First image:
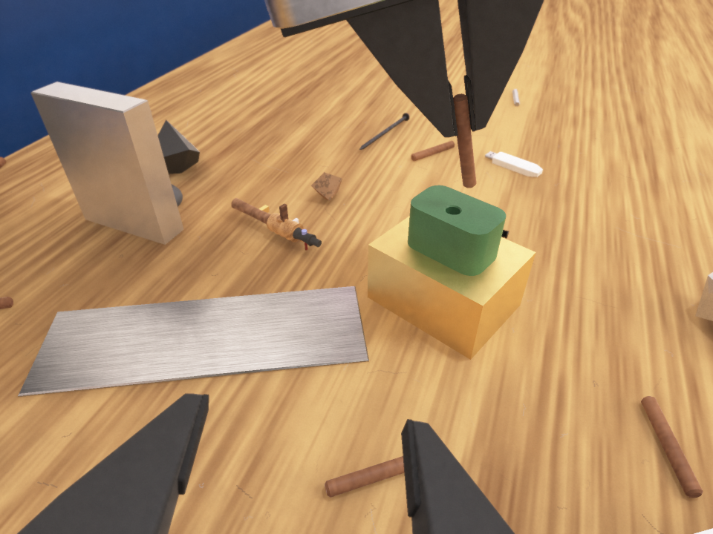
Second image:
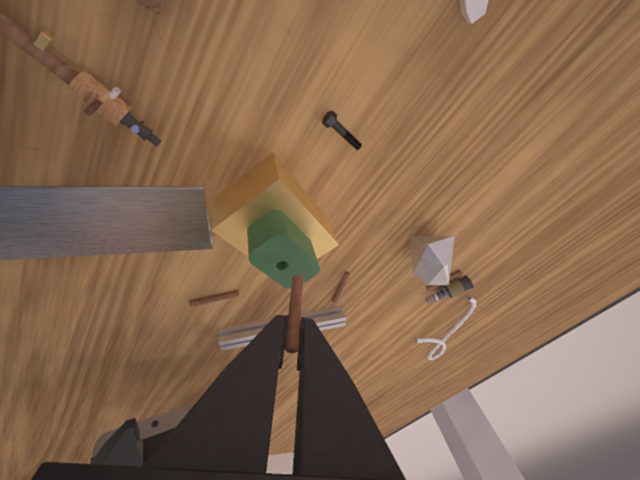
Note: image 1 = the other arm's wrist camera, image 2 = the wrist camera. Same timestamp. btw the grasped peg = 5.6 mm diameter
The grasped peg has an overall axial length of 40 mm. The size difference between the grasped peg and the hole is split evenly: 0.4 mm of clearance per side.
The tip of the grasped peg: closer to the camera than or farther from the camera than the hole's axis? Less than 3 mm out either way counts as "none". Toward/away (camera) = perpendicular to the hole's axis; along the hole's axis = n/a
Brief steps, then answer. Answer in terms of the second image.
The second image: leading end at (298, 277), hole at (282, 266)
The first image: leading end at (469, 185), hole at (453, 209)
Let g be the gap along the axis, d the offset away from the second image's camera, and s the offset to the right in the second image
s ≈ 6.8 mm
In the second image it looks 6.8 mm out along the axis: 0.72 g + 0.7 d - 0.02 s = 6.8
In the first image it looks 11.0 mm out along the axis: 0.84 g - 0.46 d + 0.29 s = 11.0
Solving: g = 10.3 mm, d = -0.7 mm
=> none
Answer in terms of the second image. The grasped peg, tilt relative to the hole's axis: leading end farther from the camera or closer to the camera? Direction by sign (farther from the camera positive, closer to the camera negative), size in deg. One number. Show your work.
Leading end at (298, 277)
30 mm back along its center line: (293, 329)
If it were straight, that would be at (310, 329)
The difference has a component of 2.8 px closer to the camera
At about 1.29 px/mm, that's 2.8 / 1.29 = 2.2 mm
Its tail end leans asin(2.2 / 30) = 4° that way, so its leading end points farther from the camera
=> 4
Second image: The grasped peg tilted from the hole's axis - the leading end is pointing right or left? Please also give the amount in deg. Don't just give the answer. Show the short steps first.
Leading end at (298, 277)
30 mm back along its center line: (293, 329)
If it were straight, that would be at (310, 329)
The difference has a component of 16.8 px left
At about 2.43 px/mm, that's 16.8 / 2.43 = 6.9 mm
Its tail end leans asin(6.9 / 30) = 13° that way, so its leading end points right
=> 13° right
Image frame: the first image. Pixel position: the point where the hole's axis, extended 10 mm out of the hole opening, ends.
(456, 189)
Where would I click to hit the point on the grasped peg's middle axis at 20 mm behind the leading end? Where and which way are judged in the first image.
(464, 143)
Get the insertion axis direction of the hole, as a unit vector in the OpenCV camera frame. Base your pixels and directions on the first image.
[0.00, 0.76, 0.65]
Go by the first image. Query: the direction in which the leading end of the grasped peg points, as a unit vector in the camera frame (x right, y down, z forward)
[0.24, 0.74, 0.63]
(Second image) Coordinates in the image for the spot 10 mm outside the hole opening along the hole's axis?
(284, 280)
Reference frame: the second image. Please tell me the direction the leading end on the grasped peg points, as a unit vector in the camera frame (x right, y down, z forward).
[0.00, -0.61, 0.79]
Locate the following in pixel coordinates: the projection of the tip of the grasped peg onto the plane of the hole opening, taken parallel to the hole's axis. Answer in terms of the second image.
(294, 262)
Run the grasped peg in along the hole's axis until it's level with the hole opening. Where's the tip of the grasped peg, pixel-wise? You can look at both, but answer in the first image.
(466, 206)
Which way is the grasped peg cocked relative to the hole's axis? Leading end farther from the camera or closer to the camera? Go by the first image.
farther
